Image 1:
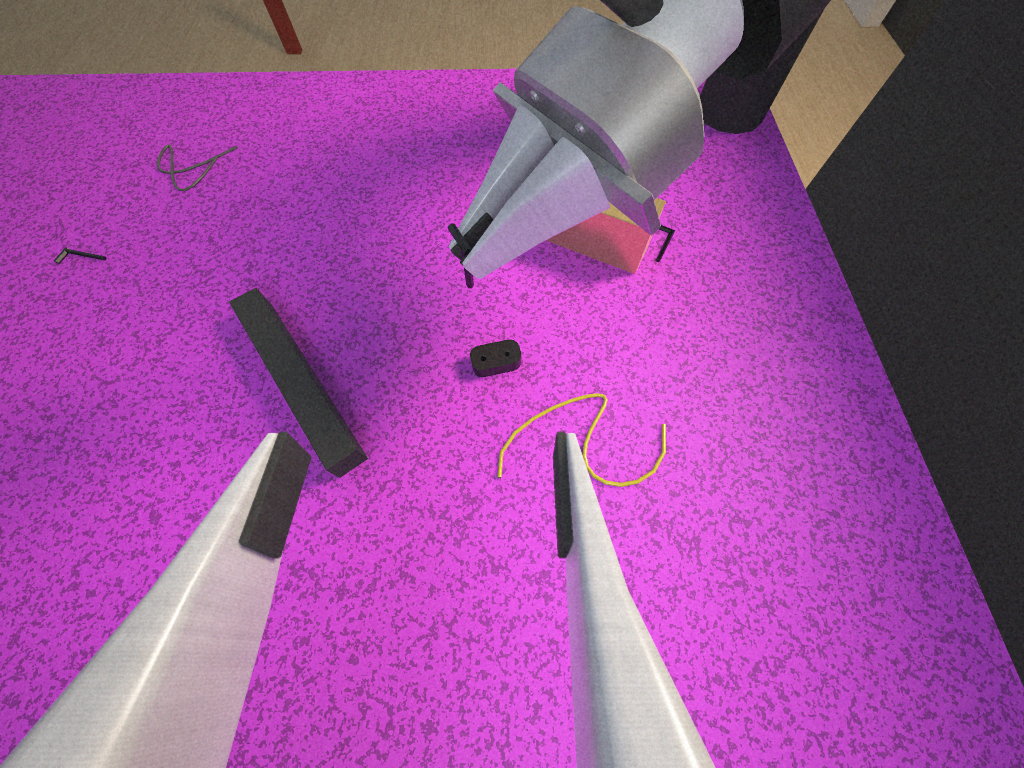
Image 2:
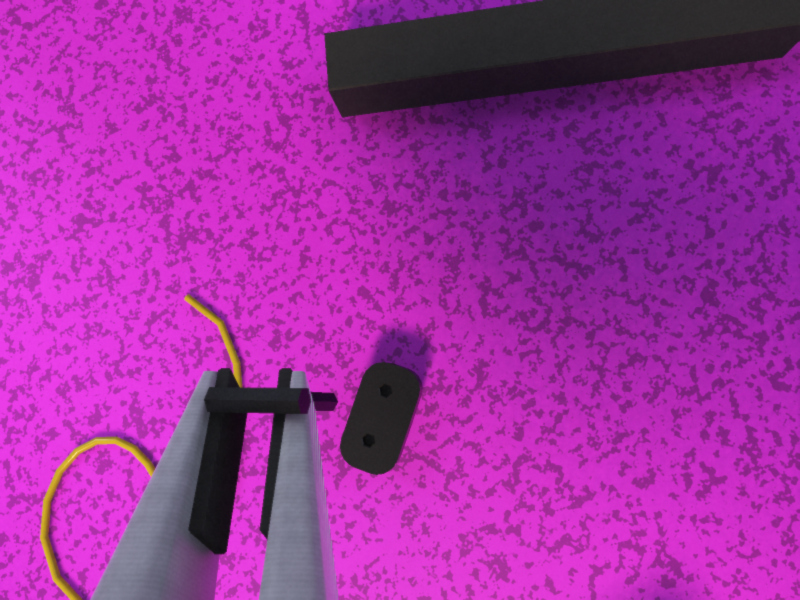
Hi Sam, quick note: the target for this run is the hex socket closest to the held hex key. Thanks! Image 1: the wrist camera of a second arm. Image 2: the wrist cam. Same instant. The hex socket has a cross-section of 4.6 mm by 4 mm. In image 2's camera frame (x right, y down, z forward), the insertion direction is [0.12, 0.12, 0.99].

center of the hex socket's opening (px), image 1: [483, 358]
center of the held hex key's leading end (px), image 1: [470, 285]
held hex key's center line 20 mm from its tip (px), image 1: [467, 268]
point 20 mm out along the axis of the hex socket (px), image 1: [481, 345]
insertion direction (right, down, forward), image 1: [0.00, 0.42, 0.91]
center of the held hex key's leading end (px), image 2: [329, 401]
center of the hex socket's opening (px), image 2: [385, 390]
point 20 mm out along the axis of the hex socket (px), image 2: [377, 392]
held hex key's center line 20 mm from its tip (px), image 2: [284, 400]
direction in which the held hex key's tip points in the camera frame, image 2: [0.31, 0.17, 0.94]
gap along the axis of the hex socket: 89 mm
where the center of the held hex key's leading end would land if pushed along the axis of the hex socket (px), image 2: [386, 388]
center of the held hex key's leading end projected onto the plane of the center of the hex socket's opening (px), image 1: [482, 358]

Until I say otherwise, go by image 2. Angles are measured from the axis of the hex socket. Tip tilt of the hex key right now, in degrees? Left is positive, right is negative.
-11°

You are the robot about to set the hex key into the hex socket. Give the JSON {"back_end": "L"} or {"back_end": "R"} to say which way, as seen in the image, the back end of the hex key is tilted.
{"back_end": "L"}

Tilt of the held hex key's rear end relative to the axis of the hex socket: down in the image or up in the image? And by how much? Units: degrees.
up, 3°

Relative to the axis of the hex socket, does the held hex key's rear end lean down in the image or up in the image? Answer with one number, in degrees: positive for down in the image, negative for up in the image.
-3

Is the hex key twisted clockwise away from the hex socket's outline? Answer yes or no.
No

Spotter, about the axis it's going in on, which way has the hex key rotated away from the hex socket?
Counterclockwise

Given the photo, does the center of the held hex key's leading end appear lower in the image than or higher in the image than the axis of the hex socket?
higher
